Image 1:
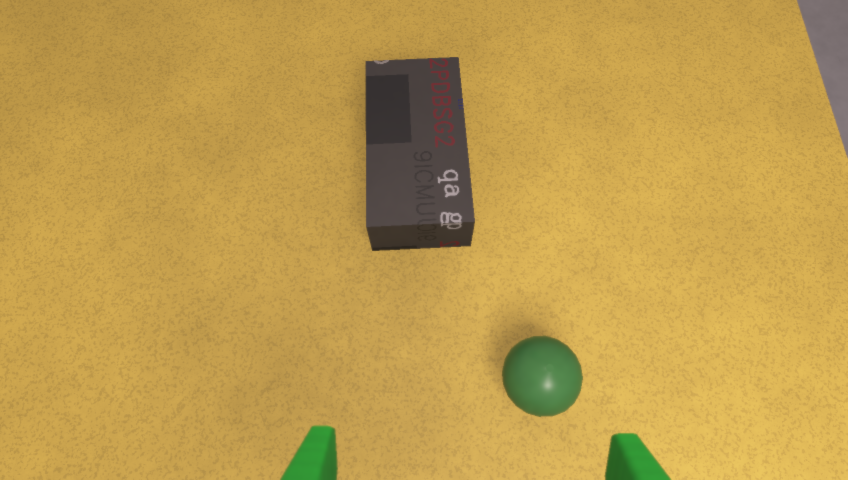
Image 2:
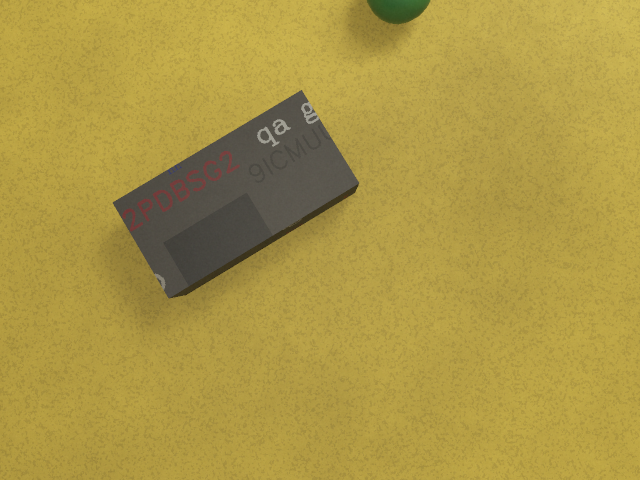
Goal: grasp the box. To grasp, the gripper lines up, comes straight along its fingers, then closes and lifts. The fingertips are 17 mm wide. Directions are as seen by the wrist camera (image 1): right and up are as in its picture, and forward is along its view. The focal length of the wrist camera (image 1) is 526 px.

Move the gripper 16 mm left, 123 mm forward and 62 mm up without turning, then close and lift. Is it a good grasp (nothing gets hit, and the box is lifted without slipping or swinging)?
No.

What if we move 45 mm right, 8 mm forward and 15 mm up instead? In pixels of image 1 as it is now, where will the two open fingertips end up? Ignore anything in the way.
[516, 380] and [773, 386]

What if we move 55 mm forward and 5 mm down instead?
[362, 402] and [552, 406]
